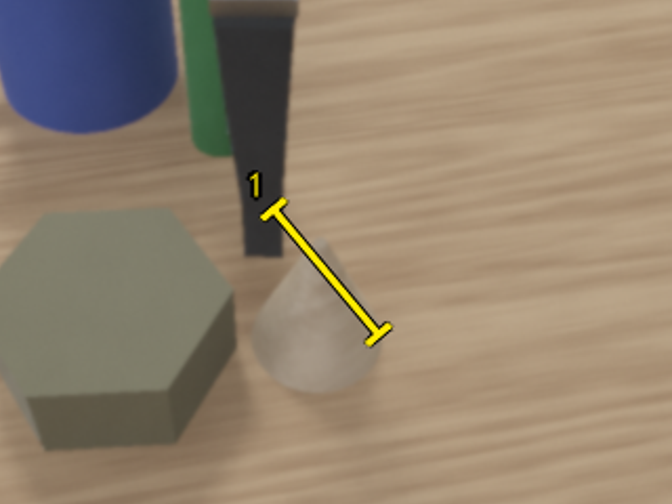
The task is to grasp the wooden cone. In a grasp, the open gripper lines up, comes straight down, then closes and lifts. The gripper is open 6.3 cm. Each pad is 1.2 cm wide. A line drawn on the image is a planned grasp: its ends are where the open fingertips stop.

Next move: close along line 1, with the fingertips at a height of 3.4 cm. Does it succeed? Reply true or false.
true
